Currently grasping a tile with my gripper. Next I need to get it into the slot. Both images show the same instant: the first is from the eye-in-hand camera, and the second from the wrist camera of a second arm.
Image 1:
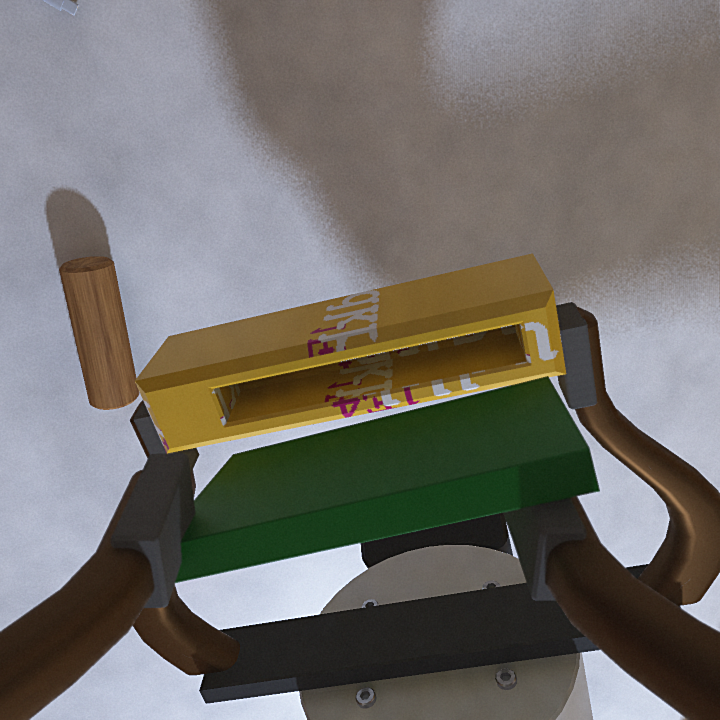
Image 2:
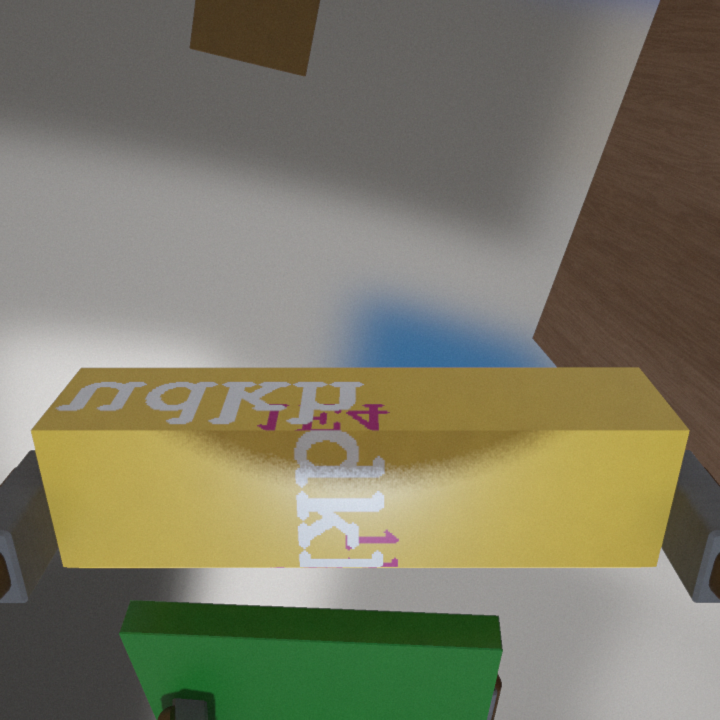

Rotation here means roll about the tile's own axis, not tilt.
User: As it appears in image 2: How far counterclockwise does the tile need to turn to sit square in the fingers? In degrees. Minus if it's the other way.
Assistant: 16
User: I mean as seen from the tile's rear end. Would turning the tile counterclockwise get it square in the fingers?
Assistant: No
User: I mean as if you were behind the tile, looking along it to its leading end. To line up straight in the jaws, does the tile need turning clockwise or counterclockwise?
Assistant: Clockwise
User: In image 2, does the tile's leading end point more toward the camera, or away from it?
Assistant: Toward
